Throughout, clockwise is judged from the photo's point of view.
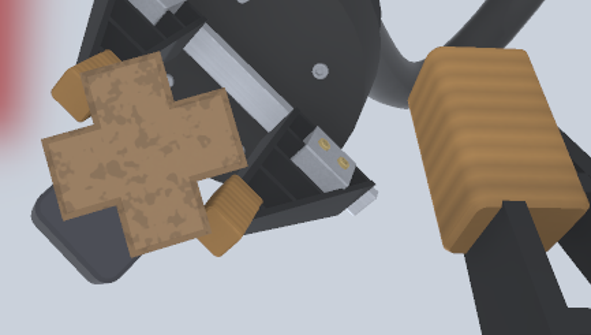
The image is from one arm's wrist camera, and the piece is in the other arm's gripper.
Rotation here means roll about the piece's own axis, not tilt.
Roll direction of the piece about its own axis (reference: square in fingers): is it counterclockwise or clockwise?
Clockwise
